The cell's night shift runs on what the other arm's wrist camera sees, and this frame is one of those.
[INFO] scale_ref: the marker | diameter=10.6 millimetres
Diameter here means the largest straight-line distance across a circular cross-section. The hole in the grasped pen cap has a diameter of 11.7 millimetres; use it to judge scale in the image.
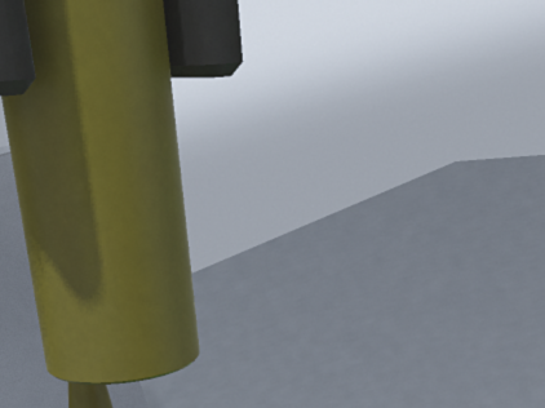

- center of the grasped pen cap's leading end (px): [124, 361]
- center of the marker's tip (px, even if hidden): [84, 370]
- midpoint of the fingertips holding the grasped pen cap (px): [87, 85]
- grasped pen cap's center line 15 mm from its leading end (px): [101, 193]
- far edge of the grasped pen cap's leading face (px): [120, 341]
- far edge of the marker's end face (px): [84, 365]
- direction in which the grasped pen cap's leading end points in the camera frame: [0.06, 0.92, 0.39]
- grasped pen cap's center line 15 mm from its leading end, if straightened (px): [101, 193]
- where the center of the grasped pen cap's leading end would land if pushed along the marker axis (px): [126, 377]

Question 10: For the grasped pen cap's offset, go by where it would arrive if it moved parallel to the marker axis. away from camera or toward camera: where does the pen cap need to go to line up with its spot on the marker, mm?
away from camera, 4.0 mm

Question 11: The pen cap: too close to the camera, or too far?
Too close

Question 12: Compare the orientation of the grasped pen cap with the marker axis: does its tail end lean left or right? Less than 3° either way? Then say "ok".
ok

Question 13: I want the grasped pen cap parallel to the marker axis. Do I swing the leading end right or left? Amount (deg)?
0°
